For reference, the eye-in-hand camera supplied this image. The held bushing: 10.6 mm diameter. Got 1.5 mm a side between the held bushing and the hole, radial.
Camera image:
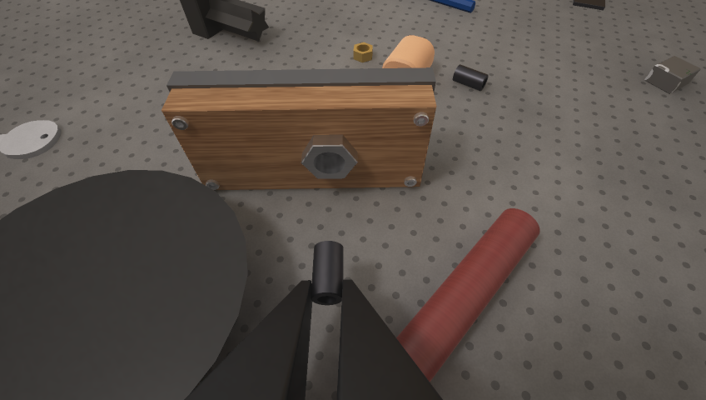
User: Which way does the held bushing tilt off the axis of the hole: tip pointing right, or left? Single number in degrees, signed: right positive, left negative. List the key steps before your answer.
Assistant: Tip at (328, 248)
10 mm back along its center line: (327, 274)
If it were straight, that would be at (327, 274)
The difference has a component of 0.1 px right
At about 2.93 px/mm, that's 0.1 / 2.93 = 0.0 mm
Its back end leans asin(0.0 / 10) = 0° that way
Answer: 0

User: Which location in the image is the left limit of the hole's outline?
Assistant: (313, 162)

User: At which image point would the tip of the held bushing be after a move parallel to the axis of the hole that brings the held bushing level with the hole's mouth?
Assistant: (332, 162)
